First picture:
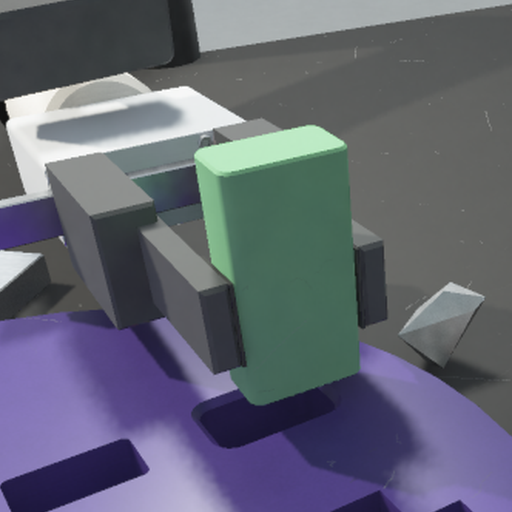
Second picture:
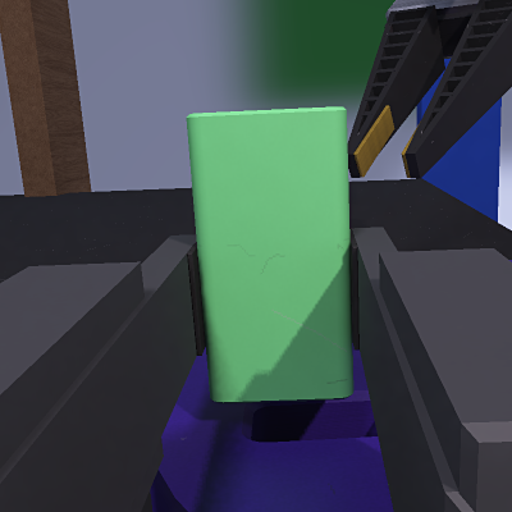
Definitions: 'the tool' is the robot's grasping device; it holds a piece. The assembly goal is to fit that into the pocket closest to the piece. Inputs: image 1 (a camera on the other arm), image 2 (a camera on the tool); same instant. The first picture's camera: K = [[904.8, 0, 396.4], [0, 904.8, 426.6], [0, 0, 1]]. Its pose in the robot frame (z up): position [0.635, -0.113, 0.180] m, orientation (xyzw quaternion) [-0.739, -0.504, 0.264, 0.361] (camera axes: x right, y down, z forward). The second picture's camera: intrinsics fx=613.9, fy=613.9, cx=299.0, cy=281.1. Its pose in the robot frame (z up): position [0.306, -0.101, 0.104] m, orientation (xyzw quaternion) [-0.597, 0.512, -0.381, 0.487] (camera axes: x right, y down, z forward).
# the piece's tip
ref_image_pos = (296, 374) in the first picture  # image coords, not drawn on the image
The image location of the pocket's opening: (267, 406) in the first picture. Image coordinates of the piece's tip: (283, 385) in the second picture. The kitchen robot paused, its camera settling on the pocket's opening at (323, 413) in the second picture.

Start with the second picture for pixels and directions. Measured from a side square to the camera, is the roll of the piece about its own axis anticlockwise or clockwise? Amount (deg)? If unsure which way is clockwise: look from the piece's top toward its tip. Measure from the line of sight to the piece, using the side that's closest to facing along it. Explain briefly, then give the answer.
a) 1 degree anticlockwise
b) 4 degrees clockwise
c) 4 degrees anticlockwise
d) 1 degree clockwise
Across its tip, its midline runs from (217, 388) to (349, 383)
Square to the camera, that would run from (216, 389) to (348, 381)
So it's rolled about 4° clockwise
=> b

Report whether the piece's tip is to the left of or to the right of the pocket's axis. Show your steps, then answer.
Tip at (283, 385), pocket at (323, 413)
Gap along the axis ≈ 7.2 mm
Pushed straight in, it lands at (284, 414)
Its miss has a component of 39.1 px to the left
Scale that way ≈ 4.27 px/mm
Offset = 39.1 / 4.27 = 9.2 mm
=> left

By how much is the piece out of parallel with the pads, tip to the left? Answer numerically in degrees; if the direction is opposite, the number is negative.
0

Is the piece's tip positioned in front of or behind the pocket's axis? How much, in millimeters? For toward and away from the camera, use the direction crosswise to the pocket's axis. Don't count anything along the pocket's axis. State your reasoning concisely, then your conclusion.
The second picture: tip at (283, 385), pocket at (323, 413)
The first picture: tip at (296, 374), pocket at (267, 406)
Let g be the gap along the axis, d the offset away from the second picture's camera, and s the offset to the right in the second picture
s ≈ -9.2 mm
In the second picture it looks 6.6 mm out along the axis: 0.9 g + 0.44 d + 0.02 s = 6.6
In the first picture it looks 7.5 mm out along the axis: 0.82 g - 0.53 d - 0.21 s = 7.5
Solving: g = 7.2 mm, d = 0.7 mm
=> 0.7 mm behind
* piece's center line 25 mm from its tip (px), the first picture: (286, 290)
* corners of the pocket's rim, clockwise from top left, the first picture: (193, 409), (304, 369), (340, 403), (225, 447)
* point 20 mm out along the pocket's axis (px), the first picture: (258, 342)
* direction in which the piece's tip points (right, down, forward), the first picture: [0.03, 0.80, 0.60]
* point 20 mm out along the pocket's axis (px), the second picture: (320, 332)
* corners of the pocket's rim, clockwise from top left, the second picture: (253, 399), (388, 392), (403, 430), (249, 438)
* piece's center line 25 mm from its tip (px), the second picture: (277, 281)
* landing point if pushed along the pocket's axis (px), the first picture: (298, 396)
